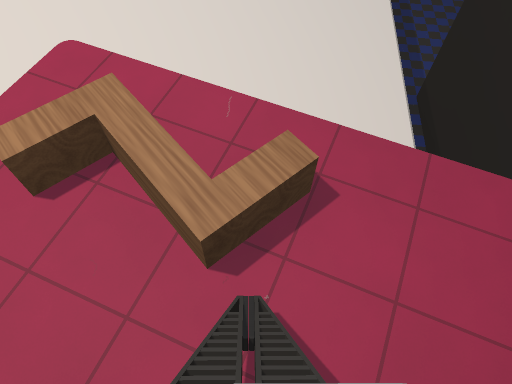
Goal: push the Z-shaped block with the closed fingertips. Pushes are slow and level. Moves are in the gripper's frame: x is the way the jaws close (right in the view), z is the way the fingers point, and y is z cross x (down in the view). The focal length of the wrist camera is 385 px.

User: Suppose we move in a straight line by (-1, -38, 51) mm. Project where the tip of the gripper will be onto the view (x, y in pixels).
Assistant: (247, 183)

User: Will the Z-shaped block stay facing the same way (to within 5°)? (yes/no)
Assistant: no
